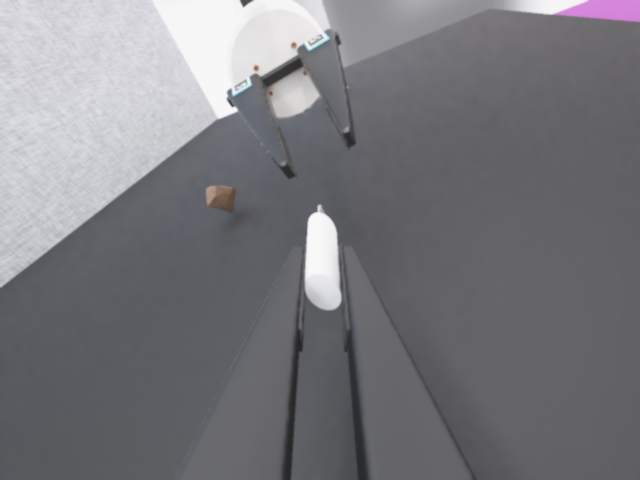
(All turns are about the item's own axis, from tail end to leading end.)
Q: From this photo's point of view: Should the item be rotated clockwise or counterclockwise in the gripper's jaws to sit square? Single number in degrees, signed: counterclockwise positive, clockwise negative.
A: -21
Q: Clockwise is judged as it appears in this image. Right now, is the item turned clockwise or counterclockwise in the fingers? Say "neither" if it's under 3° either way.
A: Counterclockwise
